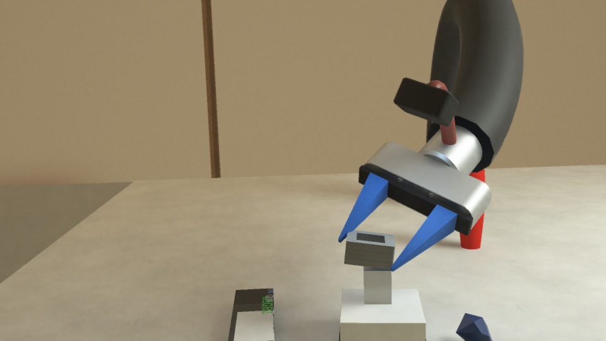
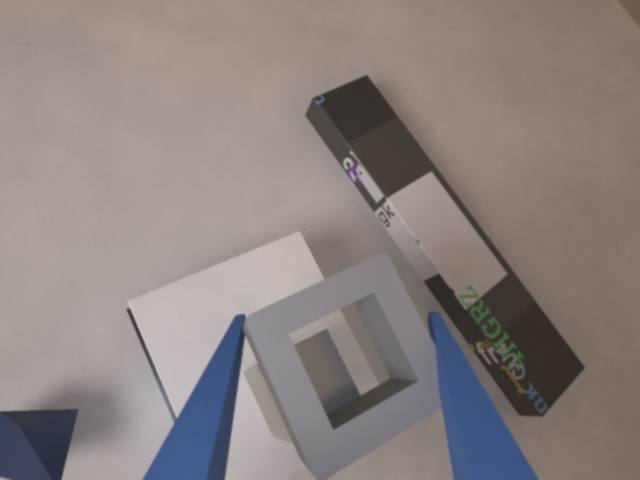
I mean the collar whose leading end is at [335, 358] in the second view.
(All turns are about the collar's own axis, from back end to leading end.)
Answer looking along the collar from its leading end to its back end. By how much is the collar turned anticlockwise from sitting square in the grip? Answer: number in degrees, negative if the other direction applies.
-26
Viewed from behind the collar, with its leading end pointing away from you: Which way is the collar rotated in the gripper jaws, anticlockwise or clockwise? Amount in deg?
anticlockwise, 26°
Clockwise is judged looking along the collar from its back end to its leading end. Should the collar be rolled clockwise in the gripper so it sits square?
yes
